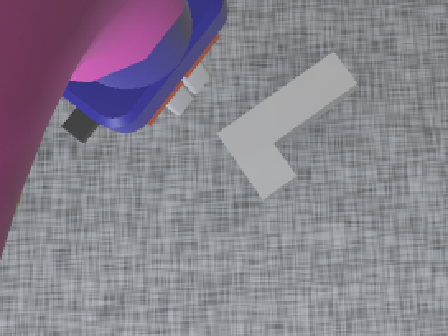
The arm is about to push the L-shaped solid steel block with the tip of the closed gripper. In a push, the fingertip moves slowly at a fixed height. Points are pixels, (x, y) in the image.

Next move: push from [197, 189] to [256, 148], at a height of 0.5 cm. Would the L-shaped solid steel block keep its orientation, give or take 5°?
Yes.

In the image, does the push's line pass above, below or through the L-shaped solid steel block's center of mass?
Through it

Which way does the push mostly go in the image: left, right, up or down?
right
